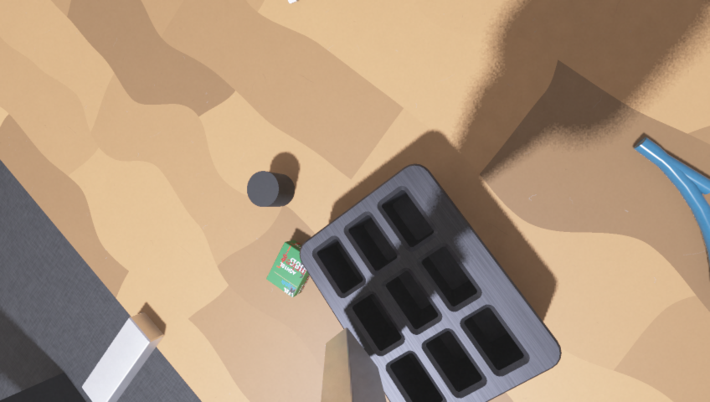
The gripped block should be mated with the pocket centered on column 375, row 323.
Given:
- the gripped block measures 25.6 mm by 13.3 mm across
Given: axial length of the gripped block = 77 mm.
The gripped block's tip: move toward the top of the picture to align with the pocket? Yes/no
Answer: Yes

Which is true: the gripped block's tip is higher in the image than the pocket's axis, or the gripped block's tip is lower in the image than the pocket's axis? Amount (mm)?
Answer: Lower, 11.9 mm

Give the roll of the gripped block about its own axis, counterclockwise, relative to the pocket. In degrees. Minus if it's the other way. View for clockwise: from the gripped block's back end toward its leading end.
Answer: 2

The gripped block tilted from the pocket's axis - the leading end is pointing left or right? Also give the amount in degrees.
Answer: Left, 19 deg

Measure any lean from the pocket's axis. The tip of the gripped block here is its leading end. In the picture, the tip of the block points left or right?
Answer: left
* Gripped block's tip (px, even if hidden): [351, 355]
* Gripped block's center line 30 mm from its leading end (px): [355, 390]
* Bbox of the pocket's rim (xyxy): [350, 293, 402, 353]
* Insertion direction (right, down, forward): [0.28, 0.01, 0.96]
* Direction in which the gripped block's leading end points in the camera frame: [-0.05, 0.02, 1.00]
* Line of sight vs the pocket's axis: 23 deg
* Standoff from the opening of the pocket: 12.8 mm
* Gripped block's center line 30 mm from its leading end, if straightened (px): [330, 389]
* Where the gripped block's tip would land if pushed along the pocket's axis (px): [358, 344]
